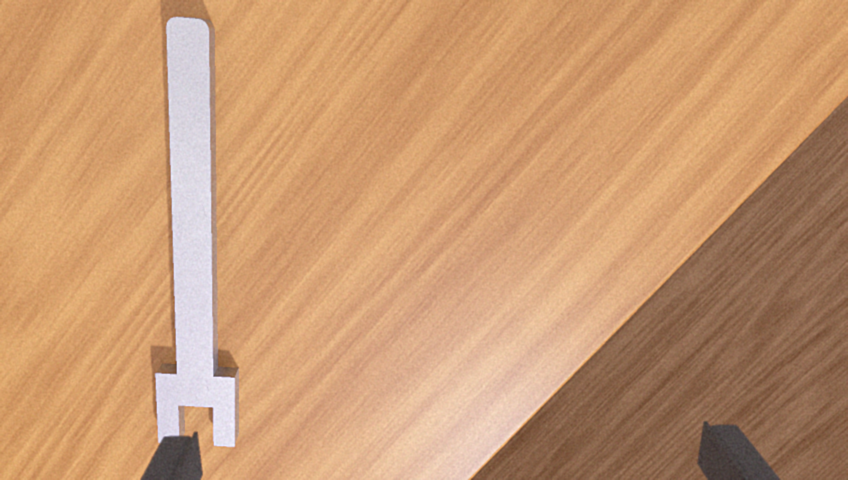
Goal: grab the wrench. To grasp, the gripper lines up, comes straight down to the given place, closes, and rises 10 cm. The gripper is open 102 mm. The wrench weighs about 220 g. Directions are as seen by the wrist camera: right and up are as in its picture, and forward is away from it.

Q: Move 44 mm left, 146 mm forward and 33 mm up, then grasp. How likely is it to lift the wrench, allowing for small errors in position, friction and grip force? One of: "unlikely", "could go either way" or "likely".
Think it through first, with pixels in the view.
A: Open fingertips: (206, 263) and (455, 259)
Their height above the table: 6 mm
Way in: a finger hits the wrench at (202, 254).
Answer: unlikely

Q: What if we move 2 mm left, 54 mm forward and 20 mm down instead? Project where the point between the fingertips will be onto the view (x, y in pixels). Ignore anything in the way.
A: (438, 461)

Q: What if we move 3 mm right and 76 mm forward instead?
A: (451, 375)

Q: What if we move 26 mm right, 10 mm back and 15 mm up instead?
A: (591, 382)

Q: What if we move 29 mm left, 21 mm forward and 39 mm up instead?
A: (323, 253)

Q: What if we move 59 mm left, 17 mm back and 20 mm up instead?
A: (127, 363)

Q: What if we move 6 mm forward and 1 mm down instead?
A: (451, 442)
